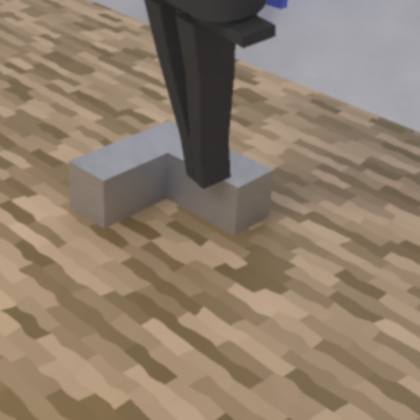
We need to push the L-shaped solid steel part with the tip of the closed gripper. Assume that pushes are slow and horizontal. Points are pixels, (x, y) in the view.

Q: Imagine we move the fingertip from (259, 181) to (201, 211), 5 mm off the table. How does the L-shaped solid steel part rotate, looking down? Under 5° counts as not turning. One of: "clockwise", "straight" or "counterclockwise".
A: clockwise
